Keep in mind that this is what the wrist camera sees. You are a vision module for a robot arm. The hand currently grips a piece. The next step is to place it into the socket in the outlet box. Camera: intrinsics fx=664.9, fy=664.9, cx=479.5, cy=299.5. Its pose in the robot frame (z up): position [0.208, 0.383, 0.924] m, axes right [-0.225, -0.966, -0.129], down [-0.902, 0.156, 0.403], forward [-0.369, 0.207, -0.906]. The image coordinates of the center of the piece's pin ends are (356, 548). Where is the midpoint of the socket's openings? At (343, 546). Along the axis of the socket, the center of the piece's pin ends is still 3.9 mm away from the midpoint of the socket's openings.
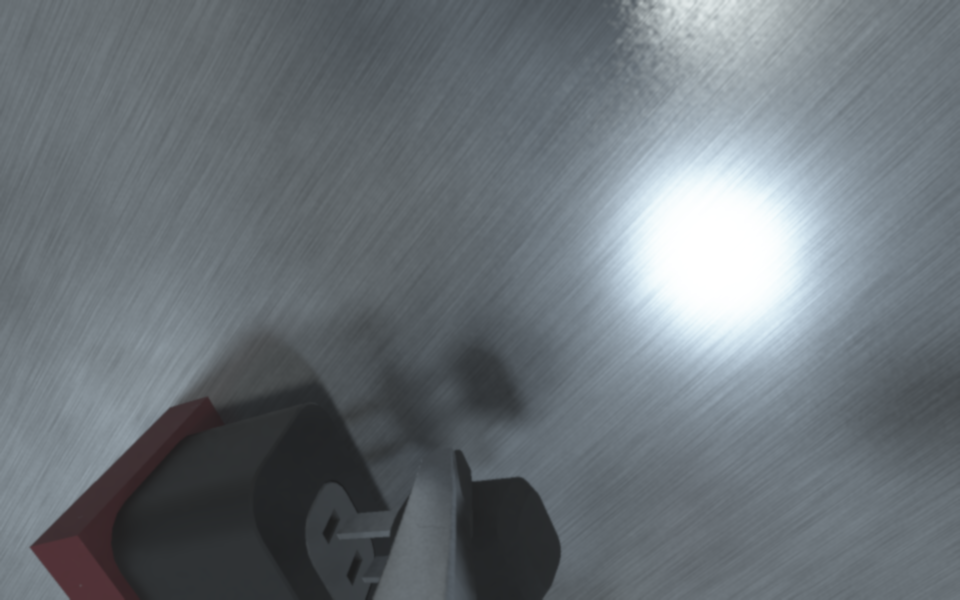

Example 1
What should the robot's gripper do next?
Tilt the piece's rear end 6° toward the top of the picture and 12° further from the camera, pivoting on its tip. Shift the piece 0.9 mm toward the top of the picture and 1.0 mm further from the camera. Then guide it straight in.
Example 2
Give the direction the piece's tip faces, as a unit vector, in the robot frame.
[-0.18, 0.96, -0.24]
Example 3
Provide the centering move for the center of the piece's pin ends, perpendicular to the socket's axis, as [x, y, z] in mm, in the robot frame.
[0.0, 0.0, -1.4]
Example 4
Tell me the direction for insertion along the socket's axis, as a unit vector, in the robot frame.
[-0.13, 0.99, 0.00]
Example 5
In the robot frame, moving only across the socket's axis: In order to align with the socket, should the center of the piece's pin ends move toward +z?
No
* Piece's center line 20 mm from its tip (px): (428, 544)
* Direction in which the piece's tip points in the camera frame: [-0.85, 0.22, 0.48]
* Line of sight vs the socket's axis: 60°
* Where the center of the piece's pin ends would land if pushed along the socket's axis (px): (341, 551)
